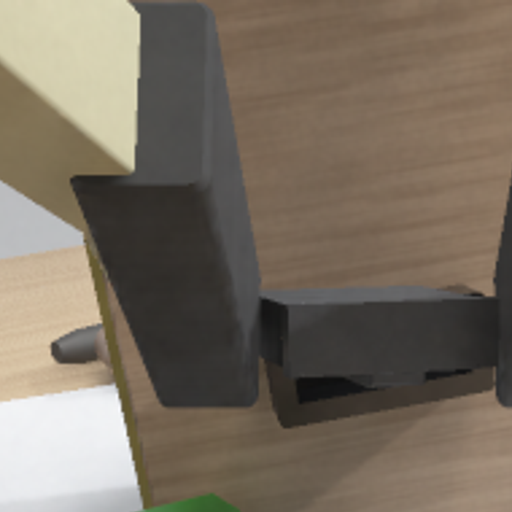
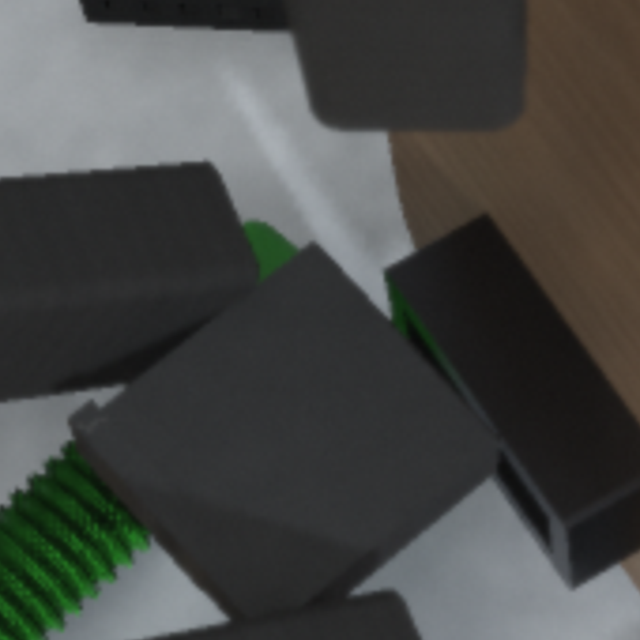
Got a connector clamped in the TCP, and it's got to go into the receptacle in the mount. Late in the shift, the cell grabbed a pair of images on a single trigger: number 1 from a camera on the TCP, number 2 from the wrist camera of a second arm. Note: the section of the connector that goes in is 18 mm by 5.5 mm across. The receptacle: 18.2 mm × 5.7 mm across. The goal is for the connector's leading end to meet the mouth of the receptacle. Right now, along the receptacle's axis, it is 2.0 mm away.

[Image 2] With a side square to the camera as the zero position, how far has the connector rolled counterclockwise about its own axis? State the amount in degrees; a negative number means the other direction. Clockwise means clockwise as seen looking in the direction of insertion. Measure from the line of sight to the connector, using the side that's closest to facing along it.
16

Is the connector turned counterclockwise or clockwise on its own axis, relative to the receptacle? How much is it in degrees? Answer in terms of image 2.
9° clockwise

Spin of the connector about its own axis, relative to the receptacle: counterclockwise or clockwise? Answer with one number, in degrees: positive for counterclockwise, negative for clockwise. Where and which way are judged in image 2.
-9

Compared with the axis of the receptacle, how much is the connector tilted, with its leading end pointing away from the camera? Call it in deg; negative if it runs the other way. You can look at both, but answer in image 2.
4

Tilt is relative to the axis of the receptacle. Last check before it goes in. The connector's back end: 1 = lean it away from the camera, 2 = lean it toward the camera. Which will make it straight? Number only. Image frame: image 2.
1

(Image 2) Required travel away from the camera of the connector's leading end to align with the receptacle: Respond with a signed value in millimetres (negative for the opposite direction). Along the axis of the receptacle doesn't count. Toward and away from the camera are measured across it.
3

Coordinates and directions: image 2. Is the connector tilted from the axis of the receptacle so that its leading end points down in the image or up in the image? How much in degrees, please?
9° up

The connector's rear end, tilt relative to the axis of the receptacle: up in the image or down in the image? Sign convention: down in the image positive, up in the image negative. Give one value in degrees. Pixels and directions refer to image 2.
9

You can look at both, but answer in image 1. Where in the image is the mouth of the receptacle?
[382, 360]

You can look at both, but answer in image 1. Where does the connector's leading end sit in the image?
[331, 316]

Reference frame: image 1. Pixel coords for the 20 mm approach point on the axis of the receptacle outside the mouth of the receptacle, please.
[417, 394]

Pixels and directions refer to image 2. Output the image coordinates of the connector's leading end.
[408, 354]

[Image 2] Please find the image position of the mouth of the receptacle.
[477, 430]

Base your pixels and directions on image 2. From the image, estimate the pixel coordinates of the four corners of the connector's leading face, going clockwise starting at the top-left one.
[315, 238], [503, 439], [500, 468], [317, 272]

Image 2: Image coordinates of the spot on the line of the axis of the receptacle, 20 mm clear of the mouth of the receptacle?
[211, 583]

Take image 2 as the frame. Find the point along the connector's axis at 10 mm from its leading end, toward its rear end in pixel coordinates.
[289, 450]

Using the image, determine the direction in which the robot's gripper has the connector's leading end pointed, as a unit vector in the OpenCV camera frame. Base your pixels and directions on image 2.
[0.74, -0.63, 0.24]

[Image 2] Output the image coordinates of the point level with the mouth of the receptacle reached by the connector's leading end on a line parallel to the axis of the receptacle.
[434, 339]

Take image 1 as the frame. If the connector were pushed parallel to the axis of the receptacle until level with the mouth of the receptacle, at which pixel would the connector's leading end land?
[329, 314]
